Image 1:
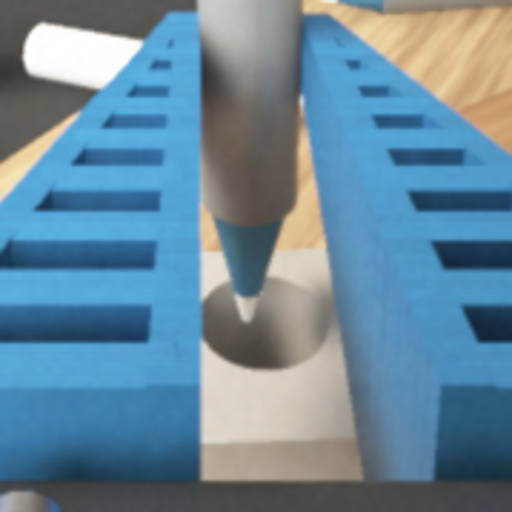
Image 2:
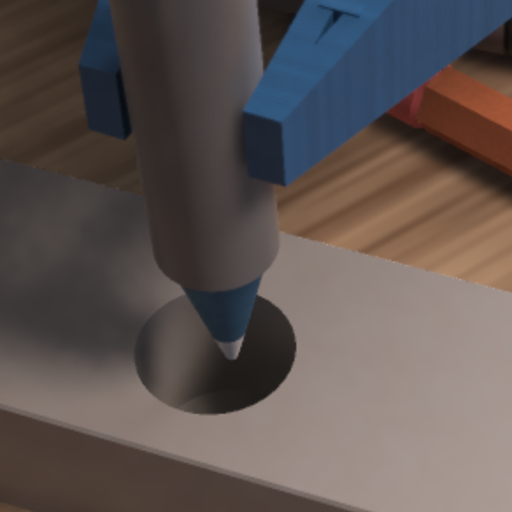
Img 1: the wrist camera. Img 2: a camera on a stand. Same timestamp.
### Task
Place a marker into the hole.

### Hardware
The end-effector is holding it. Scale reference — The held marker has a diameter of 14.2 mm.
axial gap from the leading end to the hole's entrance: 0.2 mm
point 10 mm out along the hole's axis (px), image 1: (263, 260)
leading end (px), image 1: (247, 318)
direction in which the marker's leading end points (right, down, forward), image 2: [0.00, 0.63, 0.78]
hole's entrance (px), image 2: (215, 349)
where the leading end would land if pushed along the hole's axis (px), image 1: (247, 319)
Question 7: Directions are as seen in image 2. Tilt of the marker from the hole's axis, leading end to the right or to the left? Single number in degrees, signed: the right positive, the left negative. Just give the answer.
0
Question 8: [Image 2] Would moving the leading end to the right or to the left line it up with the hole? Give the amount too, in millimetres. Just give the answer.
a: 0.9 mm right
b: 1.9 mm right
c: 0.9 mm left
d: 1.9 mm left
d
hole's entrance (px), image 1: (262, 319)
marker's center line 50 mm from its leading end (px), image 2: (189, 47)
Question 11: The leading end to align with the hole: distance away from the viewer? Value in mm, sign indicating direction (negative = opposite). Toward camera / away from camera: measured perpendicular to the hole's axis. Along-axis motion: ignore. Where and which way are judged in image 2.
1.3
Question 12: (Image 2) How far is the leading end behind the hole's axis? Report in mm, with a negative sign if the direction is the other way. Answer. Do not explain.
-1.3
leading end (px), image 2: (231, 355)
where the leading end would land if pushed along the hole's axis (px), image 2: (231, 356)
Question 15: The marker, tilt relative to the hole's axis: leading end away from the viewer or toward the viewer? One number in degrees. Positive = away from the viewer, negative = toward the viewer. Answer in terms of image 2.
0
